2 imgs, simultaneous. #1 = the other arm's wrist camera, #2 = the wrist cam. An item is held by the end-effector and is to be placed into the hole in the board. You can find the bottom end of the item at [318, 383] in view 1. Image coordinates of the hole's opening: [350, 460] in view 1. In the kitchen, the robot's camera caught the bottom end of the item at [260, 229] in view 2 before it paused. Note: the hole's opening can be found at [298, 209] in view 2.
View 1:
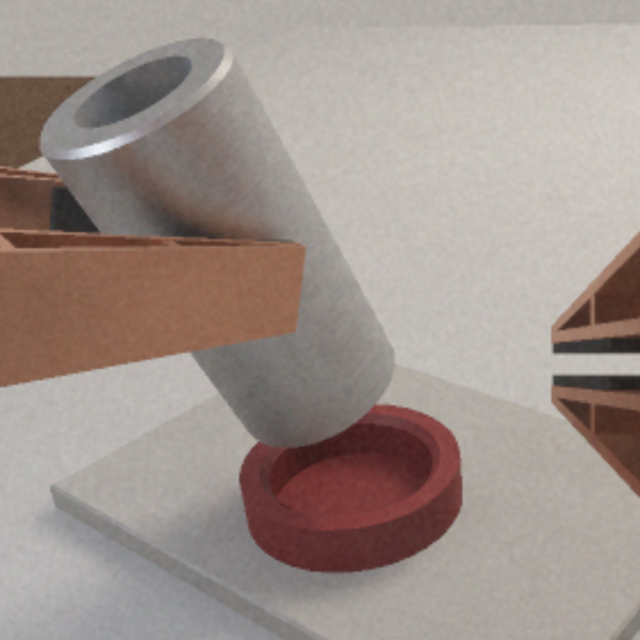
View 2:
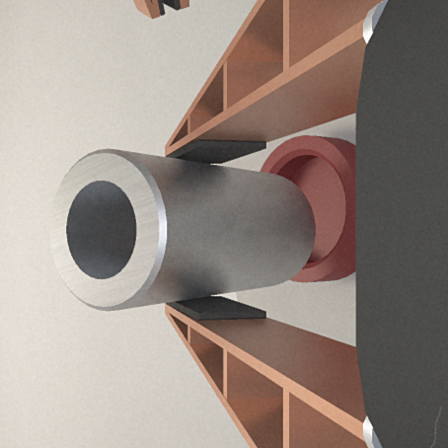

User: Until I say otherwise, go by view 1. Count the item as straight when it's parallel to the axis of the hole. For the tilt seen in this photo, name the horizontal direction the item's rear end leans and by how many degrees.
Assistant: Left, 18.8°
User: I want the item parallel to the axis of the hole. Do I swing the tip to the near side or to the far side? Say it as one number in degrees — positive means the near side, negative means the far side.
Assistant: +10.4
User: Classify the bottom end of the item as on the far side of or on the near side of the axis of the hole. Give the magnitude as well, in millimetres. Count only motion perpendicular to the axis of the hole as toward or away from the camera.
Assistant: 5.7 mm to the far side
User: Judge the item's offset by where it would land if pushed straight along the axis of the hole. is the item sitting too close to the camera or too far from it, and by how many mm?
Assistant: too far from the camera, 5.7 mm
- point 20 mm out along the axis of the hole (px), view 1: [341, 389]
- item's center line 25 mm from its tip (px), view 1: [269, 306]
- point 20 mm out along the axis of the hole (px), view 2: [254, 208]
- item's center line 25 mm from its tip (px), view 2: [220, 229]
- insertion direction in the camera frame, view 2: [0.90, 0.00, 0.45]
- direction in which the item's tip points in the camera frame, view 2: [0.67, 0.00, 0.74]
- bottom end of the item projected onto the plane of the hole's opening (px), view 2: [302, 229]
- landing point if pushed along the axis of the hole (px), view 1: [328, 450]
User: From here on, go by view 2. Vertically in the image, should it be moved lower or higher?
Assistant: Higher
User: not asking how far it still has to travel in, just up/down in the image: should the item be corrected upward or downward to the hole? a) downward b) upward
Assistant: b
